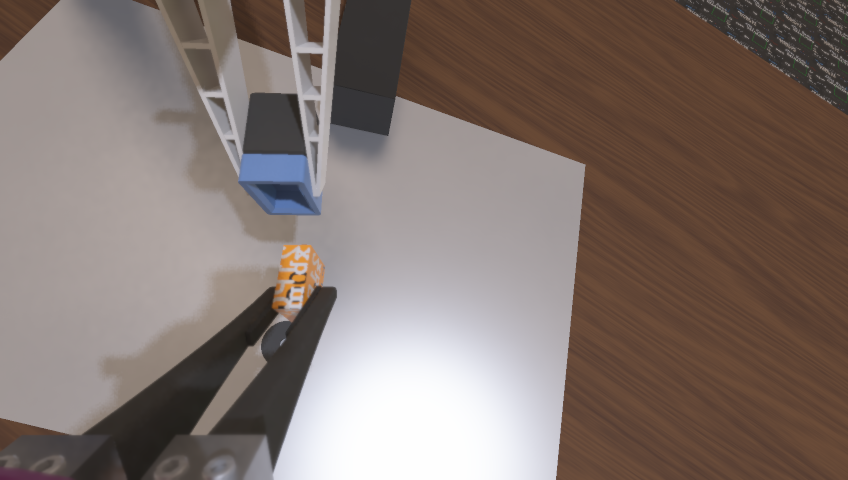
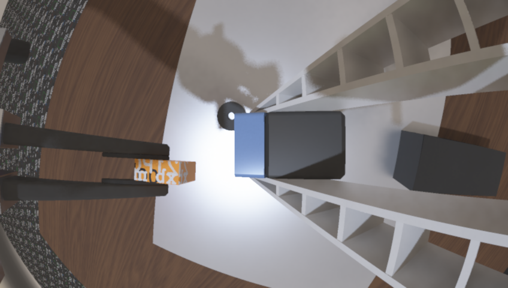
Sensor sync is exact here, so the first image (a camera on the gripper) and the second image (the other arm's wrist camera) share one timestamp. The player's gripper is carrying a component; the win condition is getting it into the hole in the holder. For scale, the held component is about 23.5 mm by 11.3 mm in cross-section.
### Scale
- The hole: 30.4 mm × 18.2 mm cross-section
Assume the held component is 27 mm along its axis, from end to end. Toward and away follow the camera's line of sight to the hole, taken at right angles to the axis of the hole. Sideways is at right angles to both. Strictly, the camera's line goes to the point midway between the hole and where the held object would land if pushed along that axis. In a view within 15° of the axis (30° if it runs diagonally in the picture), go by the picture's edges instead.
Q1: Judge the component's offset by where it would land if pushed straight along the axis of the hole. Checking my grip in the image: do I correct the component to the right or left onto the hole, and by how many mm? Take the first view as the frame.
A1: Left, 12 mm

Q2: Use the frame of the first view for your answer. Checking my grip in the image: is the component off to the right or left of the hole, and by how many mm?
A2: Right, 12 mm

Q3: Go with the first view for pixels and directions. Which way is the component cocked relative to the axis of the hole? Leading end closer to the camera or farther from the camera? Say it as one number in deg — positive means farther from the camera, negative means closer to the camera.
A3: 7.8

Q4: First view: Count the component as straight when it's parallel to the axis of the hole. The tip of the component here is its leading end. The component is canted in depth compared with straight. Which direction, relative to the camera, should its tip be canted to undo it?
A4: Toward the camera

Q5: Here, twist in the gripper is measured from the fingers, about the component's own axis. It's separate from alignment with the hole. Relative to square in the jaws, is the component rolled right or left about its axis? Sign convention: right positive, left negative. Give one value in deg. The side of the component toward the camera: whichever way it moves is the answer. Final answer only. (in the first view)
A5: 0.1

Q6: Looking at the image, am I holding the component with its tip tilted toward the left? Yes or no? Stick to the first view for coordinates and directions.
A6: No

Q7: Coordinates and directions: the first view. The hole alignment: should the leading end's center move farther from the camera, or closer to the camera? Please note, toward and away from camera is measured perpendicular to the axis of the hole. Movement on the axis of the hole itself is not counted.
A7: farther

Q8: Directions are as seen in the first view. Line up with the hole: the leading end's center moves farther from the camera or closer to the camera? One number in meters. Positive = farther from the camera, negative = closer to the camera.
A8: 0.011
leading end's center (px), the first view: (305, 255)
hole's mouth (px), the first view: (283, 200)
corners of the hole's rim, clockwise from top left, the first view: (252, 185), (294, 186), (310, 211), (274, 211)
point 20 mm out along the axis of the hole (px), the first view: (279, 239)
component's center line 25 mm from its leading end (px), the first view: (297, 311)
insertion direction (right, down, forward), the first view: [-0.02, -0.96, 0.29]
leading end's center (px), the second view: (188, 172)
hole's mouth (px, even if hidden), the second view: (246, 145)
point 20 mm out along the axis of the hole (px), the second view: (210, 145)
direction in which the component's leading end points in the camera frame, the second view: [0.99, 0.03, -0.12]
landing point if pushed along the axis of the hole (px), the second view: (242, 175)
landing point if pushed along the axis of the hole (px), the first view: (310, 193)

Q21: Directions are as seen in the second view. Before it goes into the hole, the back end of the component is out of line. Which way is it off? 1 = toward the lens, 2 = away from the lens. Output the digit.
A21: 1

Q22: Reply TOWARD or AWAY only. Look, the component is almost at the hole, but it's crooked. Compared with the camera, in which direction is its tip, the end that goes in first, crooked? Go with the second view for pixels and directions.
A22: AWAY
